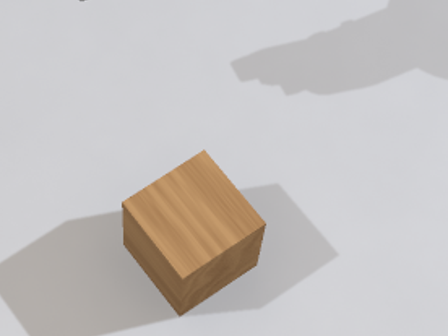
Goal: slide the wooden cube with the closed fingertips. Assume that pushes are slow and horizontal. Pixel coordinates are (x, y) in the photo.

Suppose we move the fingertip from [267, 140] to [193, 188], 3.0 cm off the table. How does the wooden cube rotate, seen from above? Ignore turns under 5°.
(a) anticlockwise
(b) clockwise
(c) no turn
a
